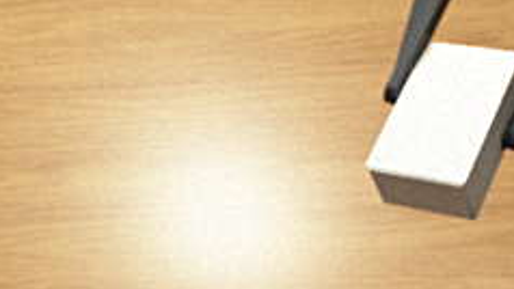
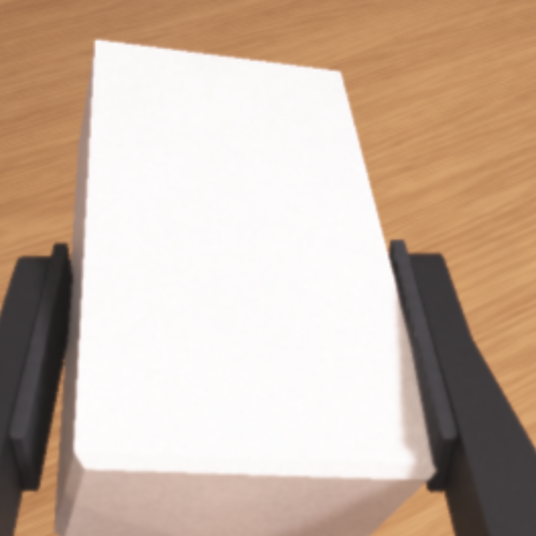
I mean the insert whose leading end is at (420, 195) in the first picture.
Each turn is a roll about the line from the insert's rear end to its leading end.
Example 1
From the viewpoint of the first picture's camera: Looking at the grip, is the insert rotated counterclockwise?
yes
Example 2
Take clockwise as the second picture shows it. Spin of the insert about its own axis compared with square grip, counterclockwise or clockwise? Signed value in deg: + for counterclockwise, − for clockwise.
-14.3
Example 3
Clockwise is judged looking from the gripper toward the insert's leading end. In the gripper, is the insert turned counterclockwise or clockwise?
clockwise
